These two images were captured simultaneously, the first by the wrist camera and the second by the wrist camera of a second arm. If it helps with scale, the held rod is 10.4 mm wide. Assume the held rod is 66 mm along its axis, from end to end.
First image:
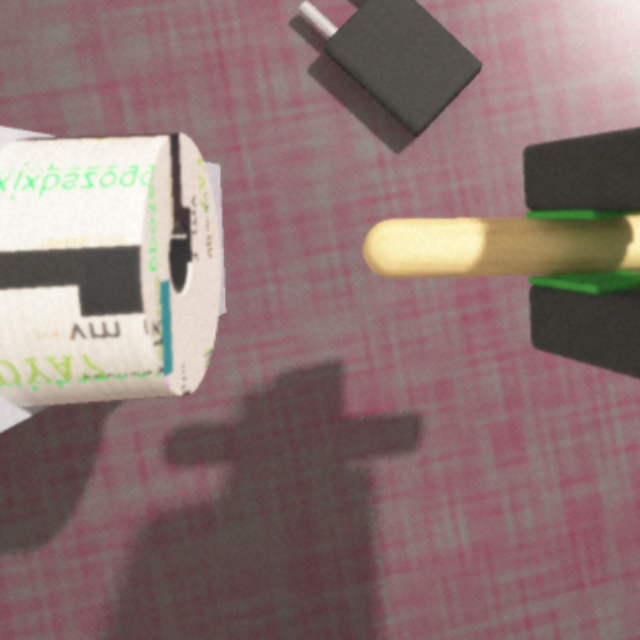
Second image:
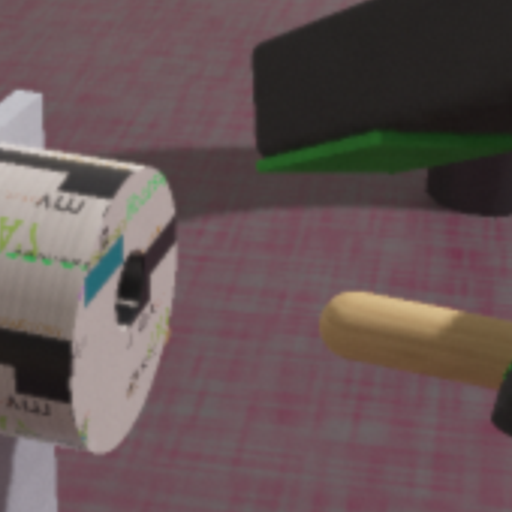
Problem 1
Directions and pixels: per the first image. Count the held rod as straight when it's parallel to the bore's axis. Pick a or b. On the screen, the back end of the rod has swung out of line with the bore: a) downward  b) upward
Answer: a
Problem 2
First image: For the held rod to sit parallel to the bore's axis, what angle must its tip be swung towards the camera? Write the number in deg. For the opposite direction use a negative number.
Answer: 0
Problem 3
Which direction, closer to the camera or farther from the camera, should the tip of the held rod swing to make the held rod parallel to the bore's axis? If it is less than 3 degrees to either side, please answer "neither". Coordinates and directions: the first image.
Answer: neither
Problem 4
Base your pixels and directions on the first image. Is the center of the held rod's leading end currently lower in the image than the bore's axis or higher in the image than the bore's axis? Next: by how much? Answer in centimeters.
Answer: 0.0 cm
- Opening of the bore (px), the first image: (180, 258)
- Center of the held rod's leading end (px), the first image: (363, 249)
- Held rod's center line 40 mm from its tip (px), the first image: (587, 244)
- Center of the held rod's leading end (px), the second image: (321, 319)
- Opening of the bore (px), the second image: (130, 289)
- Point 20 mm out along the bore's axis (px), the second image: (252, 311)
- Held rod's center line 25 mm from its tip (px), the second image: (483, 351)
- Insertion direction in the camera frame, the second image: [-0.96, -0.17, 0.20]
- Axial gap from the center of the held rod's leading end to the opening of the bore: 3.1 cm
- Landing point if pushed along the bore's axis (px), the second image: (130, 284)
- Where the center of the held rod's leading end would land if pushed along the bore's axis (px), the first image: (179, 259)
